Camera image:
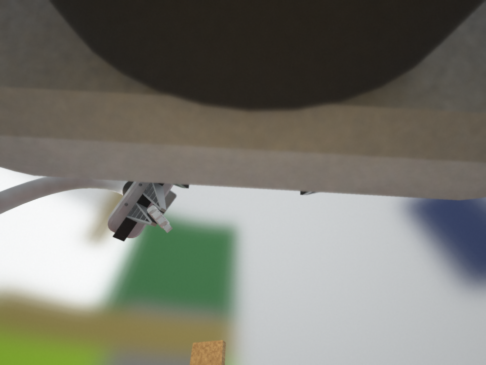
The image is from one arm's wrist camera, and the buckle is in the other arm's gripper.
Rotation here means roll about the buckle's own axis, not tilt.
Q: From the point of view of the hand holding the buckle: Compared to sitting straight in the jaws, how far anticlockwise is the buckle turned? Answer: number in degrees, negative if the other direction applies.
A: 20

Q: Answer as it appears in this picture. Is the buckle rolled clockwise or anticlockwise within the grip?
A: Clockwise
